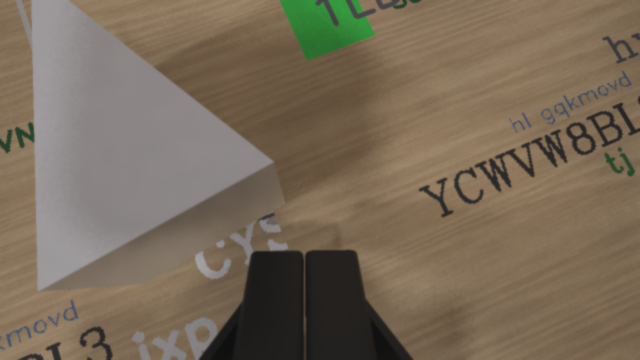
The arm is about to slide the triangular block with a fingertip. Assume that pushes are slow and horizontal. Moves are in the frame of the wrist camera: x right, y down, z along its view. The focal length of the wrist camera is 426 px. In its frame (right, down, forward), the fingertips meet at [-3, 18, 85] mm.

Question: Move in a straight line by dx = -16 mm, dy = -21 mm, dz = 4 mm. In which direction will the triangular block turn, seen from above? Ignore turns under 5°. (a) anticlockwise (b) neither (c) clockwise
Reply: a

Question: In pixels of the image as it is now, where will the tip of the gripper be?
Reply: [228, 165]

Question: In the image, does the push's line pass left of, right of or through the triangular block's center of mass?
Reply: Right of it
